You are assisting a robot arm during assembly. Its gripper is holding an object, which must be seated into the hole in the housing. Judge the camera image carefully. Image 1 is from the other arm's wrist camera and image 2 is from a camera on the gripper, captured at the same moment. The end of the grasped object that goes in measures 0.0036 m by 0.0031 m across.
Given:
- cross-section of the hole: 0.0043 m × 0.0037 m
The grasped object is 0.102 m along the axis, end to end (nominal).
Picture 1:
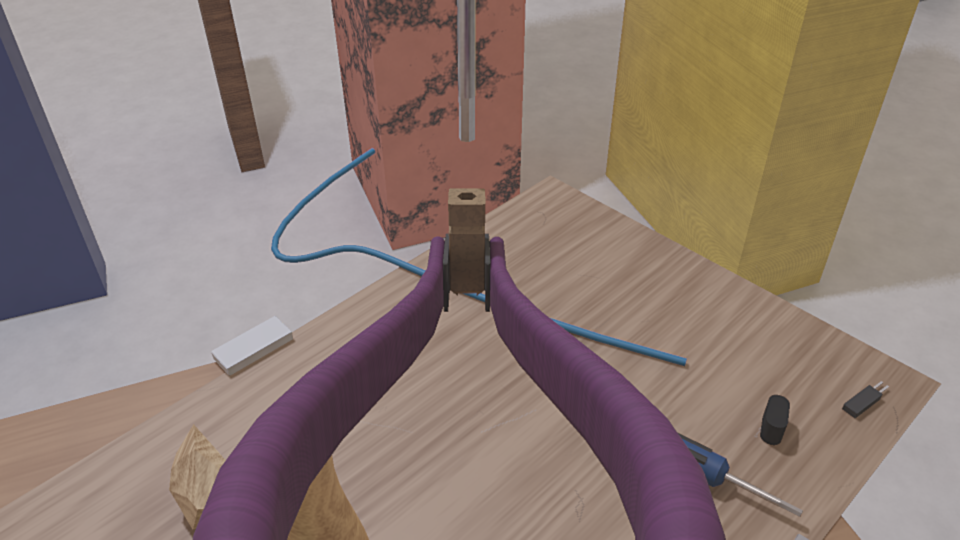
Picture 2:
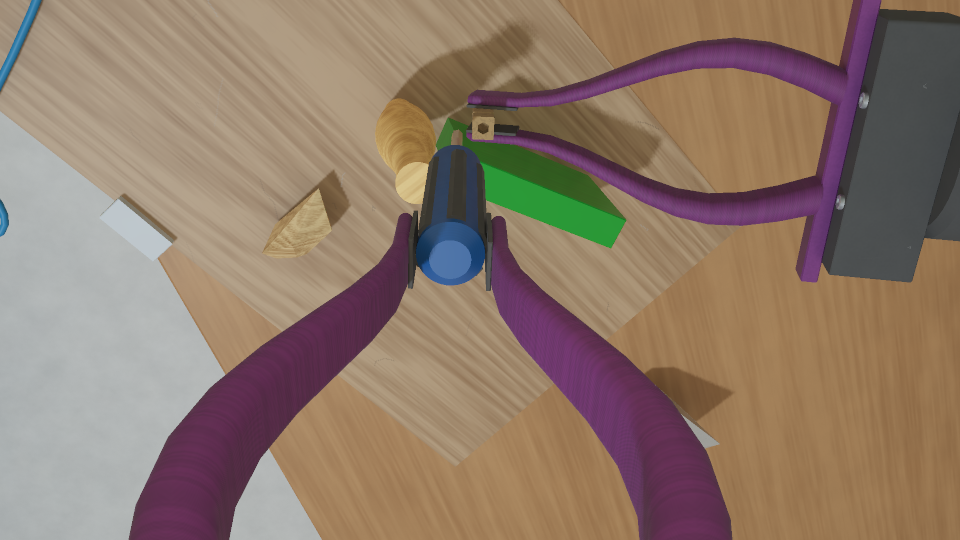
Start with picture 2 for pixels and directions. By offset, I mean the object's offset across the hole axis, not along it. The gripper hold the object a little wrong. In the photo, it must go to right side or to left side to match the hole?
Right side
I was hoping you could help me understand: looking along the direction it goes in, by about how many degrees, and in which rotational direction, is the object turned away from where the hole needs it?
16° clockwise
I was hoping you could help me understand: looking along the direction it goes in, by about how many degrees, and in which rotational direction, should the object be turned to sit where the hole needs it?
16° counterclockwise
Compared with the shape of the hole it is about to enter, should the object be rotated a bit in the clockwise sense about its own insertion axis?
No
